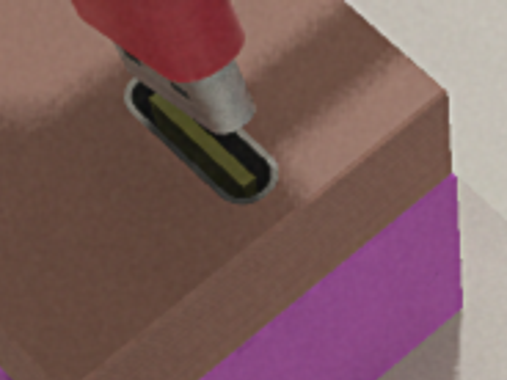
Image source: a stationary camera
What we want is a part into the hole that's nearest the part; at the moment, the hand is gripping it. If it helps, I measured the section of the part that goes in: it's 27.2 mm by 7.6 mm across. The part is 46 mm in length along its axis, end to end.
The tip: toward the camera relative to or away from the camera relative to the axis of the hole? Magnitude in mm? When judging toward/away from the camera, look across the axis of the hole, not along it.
0.2 mm away
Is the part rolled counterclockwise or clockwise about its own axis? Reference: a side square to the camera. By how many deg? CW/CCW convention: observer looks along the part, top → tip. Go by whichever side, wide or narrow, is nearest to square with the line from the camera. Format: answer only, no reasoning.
21° counterclockwise
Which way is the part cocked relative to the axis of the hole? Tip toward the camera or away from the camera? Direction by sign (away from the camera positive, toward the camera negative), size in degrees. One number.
-15
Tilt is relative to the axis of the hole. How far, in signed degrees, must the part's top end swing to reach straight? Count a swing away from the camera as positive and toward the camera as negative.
-15°
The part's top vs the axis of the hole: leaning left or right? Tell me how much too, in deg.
9° left
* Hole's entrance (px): (201, 134)
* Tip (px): (189, 87)
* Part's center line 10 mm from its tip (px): (165, 34)
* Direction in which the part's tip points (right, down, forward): [0.23, 0.52, 0.82]
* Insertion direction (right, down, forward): [0.01, 0.35, 0.94]
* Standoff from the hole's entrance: 11.5 mm
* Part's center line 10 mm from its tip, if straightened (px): (179, 44)
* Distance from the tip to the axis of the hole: 0.2 mm
